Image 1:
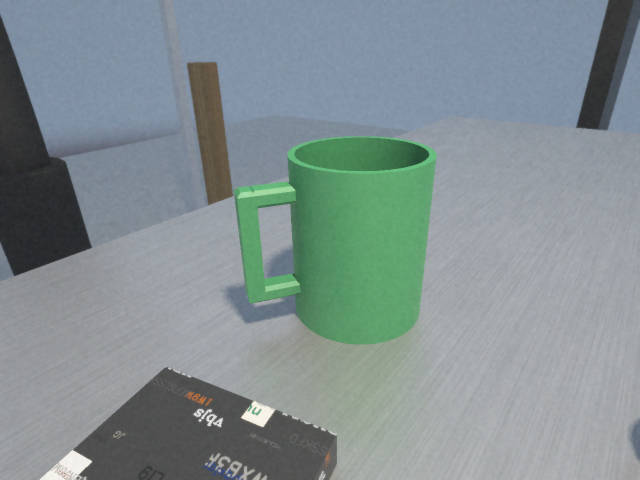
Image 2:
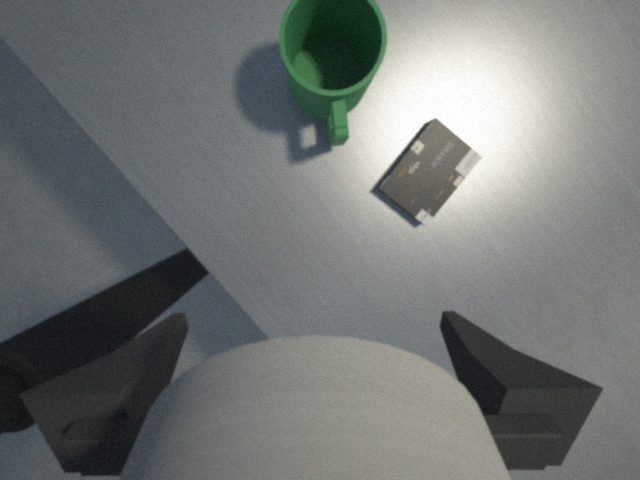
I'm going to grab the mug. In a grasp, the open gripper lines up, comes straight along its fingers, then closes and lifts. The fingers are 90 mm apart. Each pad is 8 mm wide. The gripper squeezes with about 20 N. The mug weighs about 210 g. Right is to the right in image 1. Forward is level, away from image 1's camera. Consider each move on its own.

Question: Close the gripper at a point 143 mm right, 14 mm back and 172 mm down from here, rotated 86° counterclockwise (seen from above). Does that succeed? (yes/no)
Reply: no

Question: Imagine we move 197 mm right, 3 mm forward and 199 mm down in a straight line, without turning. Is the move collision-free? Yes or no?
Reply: No

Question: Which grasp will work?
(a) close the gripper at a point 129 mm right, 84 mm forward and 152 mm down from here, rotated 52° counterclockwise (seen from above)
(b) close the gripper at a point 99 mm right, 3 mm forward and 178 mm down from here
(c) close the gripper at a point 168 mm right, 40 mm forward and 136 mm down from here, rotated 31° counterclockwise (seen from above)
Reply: (b)
